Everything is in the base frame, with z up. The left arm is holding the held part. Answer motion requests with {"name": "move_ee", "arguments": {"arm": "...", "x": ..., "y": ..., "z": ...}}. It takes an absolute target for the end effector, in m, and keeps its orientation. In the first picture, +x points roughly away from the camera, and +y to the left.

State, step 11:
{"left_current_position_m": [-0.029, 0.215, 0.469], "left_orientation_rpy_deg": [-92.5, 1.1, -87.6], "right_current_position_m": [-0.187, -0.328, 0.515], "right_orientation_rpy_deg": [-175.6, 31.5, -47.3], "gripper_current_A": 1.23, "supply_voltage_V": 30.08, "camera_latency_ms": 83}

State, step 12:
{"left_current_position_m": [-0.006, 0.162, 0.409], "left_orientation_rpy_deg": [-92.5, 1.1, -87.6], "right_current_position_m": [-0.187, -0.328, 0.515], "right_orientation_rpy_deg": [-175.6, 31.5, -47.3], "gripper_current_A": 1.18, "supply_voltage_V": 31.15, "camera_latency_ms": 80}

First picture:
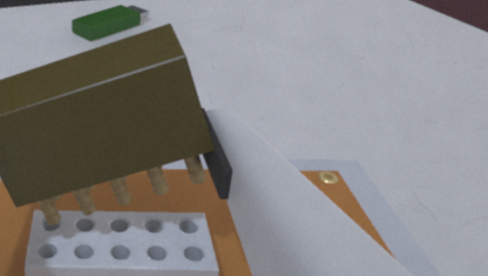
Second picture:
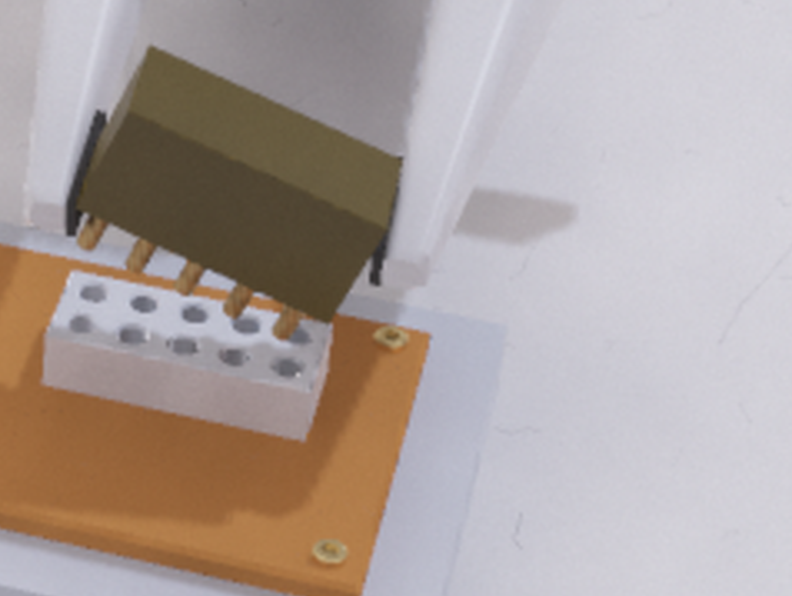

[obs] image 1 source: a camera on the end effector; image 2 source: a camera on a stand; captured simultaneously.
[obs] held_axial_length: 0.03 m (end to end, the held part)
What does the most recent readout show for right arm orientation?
[-175.6, 31.5, -47.3]

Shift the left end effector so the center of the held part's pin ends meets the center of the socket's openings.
{"name": "move_ee", "arguments": {"arm": "left", "x": -0.008, "y": 0.163, "z": 0.397}}

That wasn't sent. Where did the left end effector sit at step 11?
[-0.029, 0.215, 0.469]

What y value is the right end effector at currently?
-0.328 m
